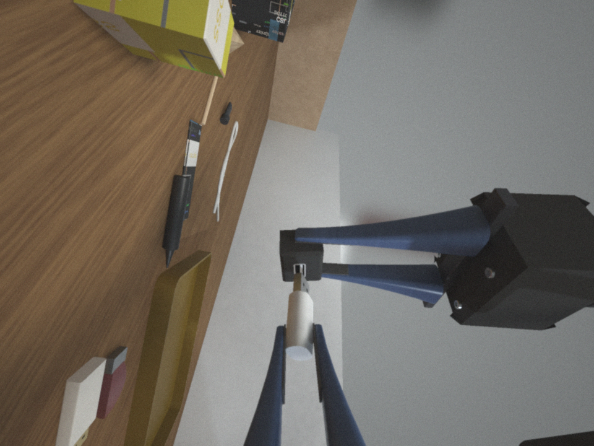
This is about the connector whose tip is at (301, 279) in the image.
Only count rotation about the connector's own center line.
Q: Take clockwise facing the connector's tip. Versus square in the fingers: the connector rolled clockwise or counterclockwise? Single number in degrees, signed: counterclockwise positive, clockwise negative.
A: -20
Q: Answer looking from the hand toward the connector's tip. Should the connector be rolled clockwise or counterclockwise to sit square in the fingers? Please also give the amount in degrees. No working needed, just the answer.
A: Clockwise, 20°
